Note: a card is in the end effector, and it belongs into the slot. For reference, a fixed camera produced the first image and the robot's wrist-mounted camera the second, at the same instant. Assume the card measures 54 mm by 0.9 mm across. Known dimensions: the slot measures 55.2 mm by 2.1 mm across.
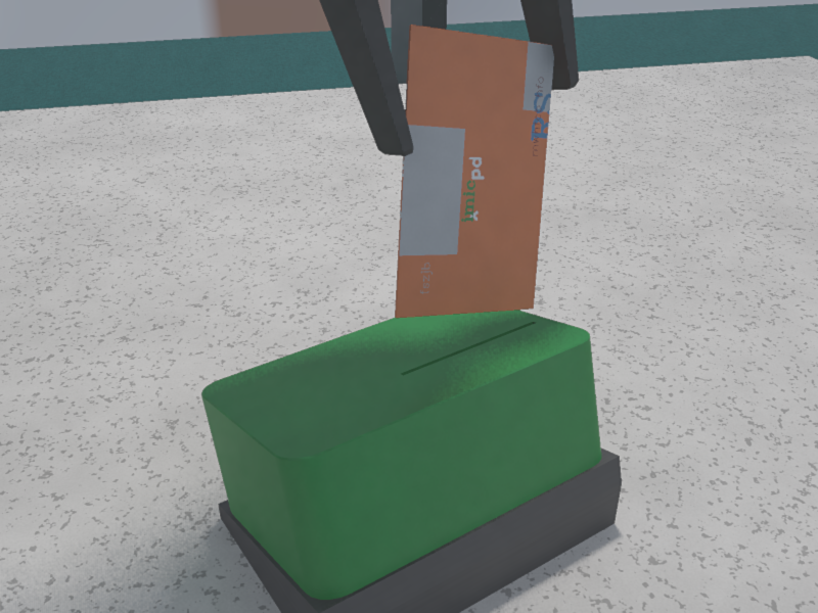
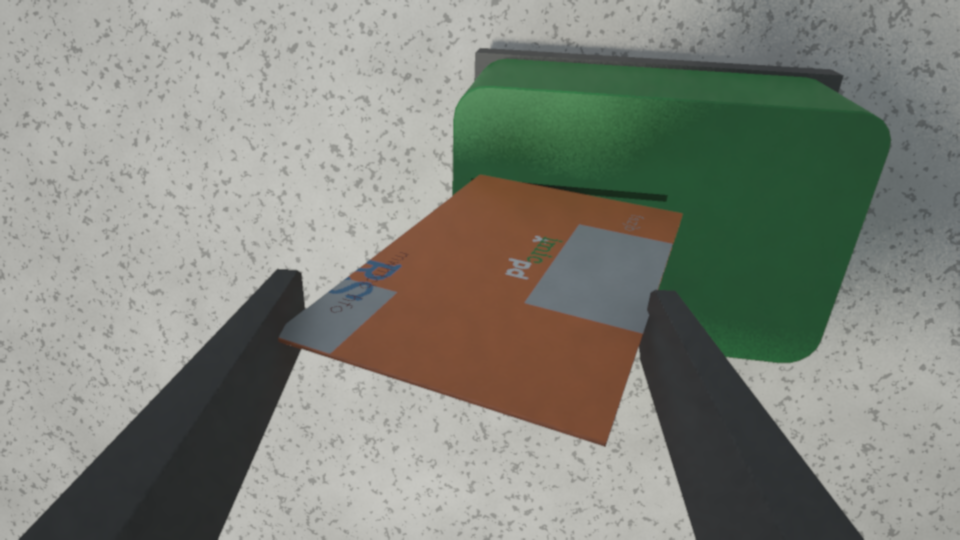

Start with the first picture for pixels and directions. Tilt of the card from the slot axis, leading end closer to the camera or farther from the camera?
Closer

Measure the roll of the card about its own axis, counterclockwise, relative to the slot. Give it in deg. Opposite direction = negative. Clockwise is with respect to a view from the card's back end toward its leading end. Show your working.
Across its leading end, its midline runs from (399, 317) to (529, 309)
Matched to the slot, that would run from (399, 318) to (528, 308)
So it's rolled about 1° clockwise
Answer: -1

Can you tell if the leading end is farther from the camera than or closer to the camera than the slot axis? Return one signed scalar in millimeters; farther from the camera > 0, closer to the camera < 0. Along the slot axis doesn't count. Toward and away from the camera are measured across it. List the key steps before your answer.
The first picture: leading end at (467, 313), slot at (471, 347)
The second picture: leading end at (575, 194), slot at (567, 189)
Let g be the gap along the axis, d the offset away from the first picture's camera, and s the offset to the right in the first picture
s ≈ 0.4 mm
In the first picture it looks 11.0 mm out along the axis: 0.93 g + 0.36 d = 11.0
In the second picture it looks 1.1 mm out along the axis: 0.35 g + 0.76 d - 0.55 s = 1.1
Solving: g = 13.6 mm, d = -4.5 mm
Answer: -4.5
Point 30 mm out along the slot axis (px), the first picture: (458, 260)
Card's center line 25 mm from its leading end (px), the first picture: (472, 235)
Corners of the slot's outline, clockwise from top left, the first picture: (400, 373), (532, 321), (535, 322), (404, 375)
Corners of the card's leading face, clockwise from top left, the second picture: (485, 175), (677, 212), (676, 215), (484, 178)
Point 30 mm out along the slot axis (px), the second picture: (564, 233)
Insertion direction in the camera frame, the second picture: [0.15, -0.46, 0.88]
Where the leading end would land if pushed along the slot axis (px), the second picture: (576, 177)
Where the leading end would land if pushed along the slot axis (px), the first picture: (473, 351)

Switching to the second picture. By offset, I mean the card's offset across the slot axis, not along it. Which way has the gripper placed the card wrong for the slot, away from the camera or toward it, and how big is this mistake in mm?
Toward the camera, 3.8 mm.

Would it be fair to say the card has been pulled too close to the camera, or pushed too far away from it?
pulled

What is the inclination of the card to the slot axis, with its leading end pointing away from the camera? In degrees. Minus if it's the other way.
1
